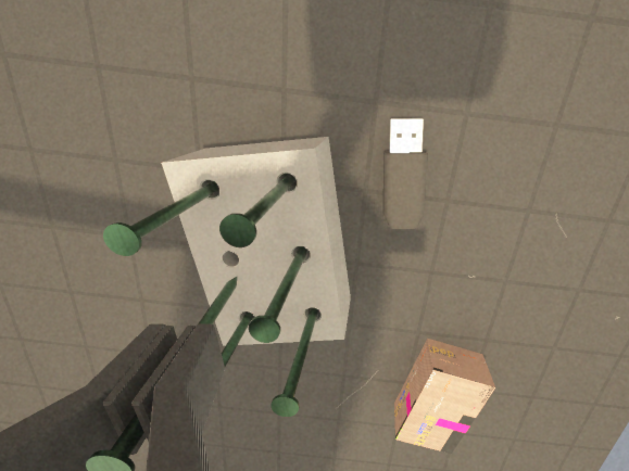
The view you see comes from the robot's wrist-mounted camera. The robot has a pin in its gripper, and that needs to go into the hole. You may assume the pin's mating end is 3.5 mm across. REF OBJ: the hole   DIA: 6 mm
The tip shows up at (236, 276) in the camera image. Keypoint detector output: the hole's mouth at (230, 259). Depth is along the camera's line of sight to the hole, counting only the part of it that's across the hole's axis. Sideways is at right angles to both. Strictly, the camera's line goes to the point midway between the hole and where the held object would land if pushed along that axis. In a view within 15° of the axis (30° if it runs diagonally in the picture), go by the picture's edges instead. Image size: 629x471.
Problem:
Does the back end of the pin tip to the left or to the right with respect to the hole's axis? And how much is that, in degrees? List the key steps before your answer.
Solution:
Tip at (236, 276)
50 mm back along its center line: (153, 403)
If it were straight, that would be at (143, 397)
The difference has a component of 11.2 px to the right
At about 4.96 px/mm, that's 11.2 / 4.96 = 2.3 mm
Its back end leans asin(2.3 / 50) = 3° that way, so its tip points to the left
Final answer: 3 deg right
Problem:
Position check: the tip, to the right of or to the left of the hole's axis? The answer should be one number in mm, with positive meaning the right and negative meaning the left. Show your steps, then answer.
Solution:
Tip at (236, 276), hole at (230, 259)
Gap along the axis ≈ 7.1 mm
Pushed straight in, it lands at (244, 267)
Its miss has a component of 15.8 px to the right
Scale that way ≈ 2.87 px/mm
Offset = 15.8 / 2.87 = 5.5 mm
Final answer: +5.5
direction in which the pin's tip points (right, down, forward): [0.00, -0.43, 0.90]
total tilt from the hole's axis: 3 deg
